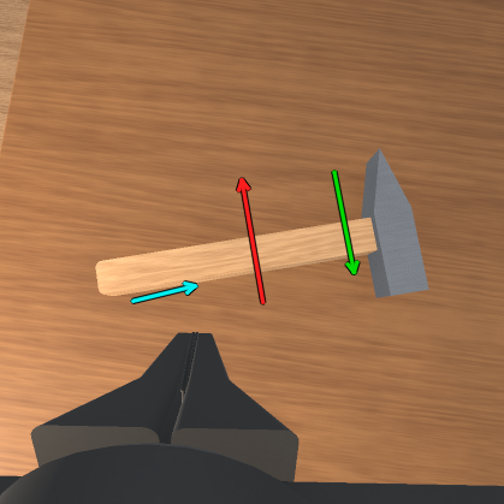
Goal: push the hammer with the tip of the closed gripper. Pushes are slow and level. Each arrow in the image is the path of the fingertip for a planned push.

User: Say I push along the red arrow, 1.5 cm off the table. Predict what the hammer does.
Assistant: It slides, and turns clockwise by about 40° (seen from above).
